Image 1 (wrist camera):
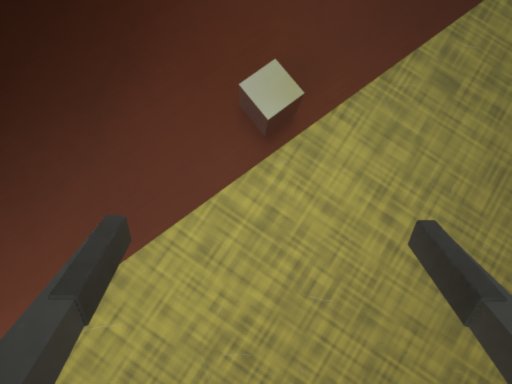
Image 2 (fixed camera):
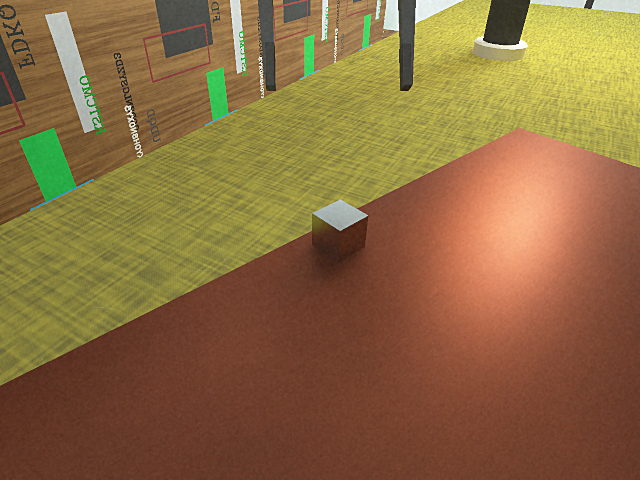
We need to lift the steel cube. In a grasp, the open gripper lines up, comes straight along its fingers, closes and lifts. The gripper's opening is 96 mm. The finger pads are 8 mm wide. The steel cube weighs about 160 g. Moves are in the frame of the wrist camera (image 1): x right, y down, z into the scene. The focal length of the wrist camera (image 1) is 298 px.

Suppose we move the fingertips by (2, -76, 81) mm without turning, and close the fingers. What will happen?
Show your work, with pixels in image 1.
Open fingertips: (189, 87) and (345, 92)
Their height above the table: 18 mm
Way in: clear.
The fingers overlap it by 15 mm from their tips.
Width at the pads: 37 mm
Once gripped, the pads press on it head-on.
Weight: about 160 g
Center of mass: (269, 99)
The pads can hold that.
Answer: It's held firmly, and lifts cleanly.

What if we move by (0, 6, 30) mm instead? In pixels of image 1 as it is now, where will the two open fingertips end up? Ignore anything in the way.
(158, 234) and (376, 237)

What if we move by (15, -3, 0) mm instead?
(175, 218) and (455, 222)

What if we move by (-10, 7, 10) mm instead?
(114, 244) and (372, 247)
